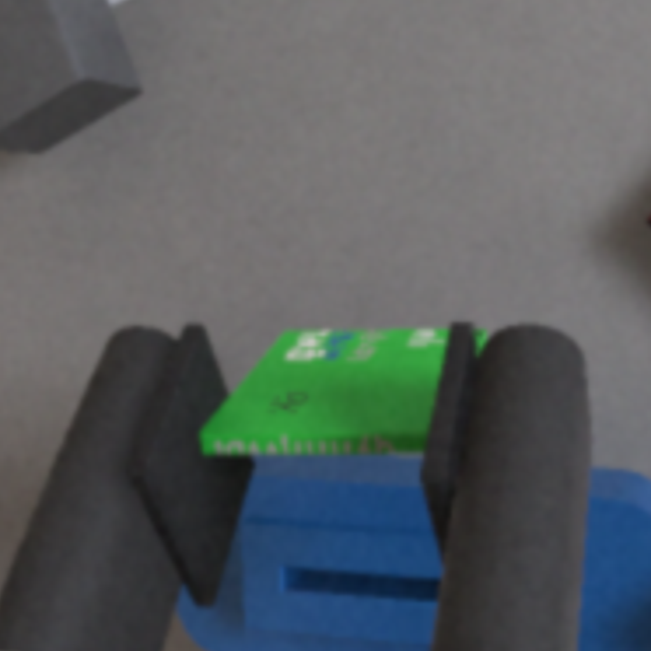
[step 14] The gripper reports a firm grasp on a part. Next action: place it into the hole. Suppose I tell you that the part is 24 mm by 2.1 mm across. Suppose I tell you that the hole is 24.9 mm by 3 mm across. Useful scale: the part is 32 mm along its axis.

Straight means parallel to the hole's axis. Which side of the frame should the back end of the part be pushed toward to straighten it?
Left
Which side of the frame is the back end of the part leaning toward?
Right
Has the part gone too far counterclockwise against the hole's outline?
Yes
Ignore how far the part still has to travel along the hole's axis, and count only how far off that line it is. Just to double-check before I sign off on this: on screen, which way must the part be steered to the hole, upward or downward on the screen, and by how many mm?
Downward, 33 mm
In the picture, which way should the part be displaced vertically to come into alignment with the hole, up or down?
Down
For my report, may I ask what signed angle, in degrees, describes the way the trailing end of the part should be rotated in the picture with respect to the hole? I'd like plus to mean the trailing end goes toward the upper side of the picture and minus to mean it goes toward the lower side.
+13°
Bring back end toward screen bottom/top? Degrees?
Toward screen top, 13°
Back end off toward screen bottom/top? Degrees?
Toward screen bottom, 13°
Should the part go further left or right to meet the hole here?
left
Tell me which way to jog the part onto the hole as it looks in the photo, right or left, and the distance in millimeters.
Left, 5 millimeters
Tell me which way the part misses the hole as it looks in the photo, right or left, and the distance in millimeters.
Right, 5 millimeters
